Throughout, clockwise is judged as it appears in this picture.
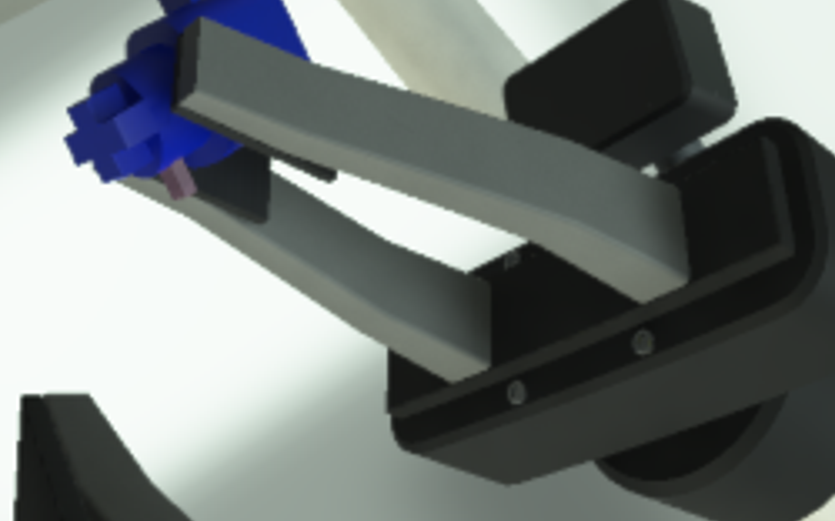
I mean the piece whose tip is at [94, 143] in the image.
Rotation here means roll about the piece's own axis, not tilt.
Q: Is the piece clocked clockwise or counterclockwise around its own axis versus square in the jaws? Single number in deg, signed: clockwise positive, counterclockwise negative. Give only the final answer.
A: 12
